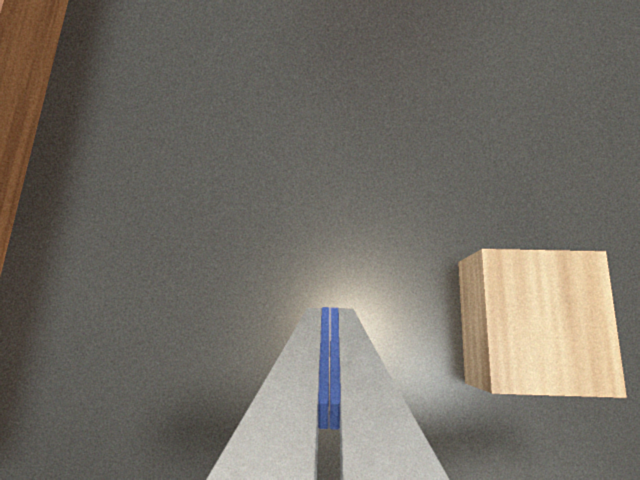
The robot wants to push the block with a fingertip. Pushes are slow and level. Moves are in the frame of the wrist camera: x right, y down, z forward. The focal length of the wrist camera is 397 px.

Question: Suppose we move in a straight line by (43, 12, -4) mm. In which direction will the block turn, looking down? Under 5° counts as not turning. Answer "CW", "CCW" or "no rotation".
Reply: CCW
